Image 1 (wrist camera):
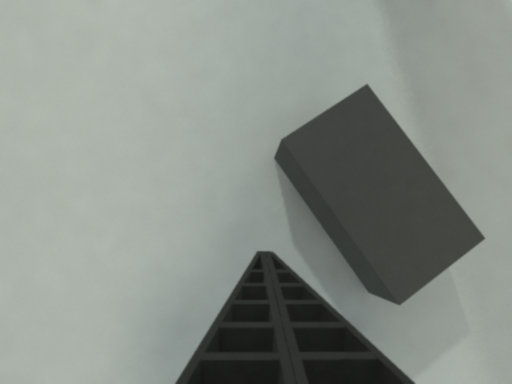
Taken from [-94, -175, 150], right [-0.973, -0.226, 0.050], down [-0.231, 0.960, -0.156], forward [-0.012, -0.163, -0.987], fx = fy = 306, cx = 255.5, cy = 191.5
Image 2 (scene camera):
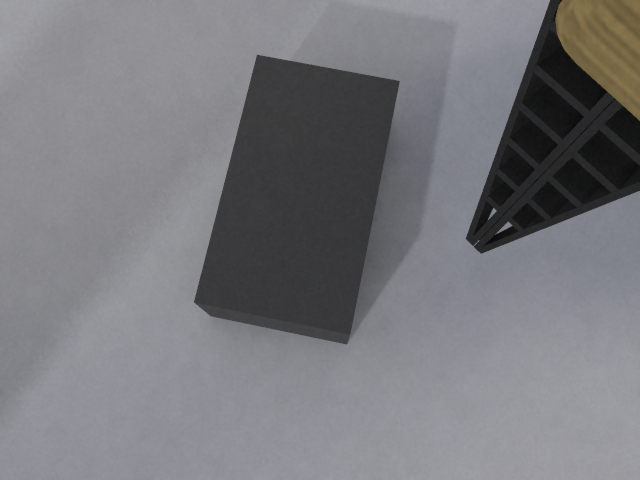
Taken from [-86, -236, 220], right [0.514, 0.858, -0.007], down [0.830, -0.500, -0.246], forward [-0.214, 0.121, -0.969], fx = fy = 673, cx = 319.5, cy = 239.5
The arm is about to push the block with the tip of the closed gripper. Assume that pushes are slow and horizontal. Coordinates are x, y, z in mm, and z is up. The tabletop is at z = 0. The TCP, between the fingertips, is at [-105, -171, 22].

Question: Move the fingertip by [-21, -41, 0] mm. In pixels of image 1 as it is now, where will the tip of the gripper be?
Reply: [332, 175]

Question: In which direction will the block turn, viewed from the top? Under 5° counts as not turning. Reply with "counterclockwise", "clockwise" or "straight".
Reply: clockwise
